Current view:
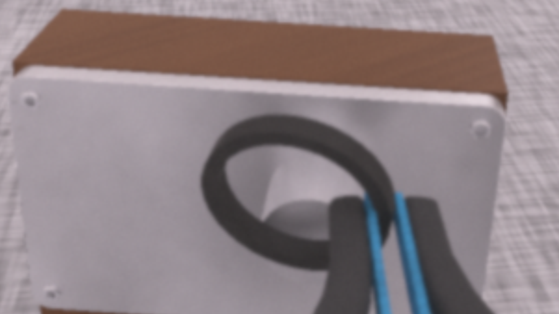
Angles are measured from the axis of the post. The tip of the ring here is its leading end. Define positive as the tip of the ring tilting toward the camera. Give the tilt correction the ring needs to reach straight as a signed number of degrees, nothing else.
-13

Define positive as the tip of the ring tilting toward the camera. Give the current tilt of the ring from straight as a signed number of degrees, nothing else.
13

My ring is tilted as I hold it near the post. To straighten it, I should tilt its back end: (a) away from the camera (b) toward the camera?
b

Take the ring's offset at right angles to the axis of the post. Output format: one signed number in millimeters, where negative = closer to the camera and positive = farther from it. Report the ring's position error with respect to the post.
-17.7

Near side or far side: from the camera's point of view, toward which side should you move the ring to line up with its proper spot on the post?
Far side

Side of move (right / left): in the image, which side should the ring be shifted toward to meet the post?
Right

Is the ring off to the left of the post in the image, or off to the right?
It's off to the left.

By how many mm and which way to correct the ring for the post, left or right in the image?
3.2 mm right

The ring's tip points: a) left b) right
b

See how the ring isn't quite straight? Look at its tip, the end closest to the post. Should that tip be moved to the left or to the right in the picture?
Left

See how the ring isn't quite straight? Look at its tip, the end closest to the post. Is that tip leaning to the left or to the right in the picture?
Right
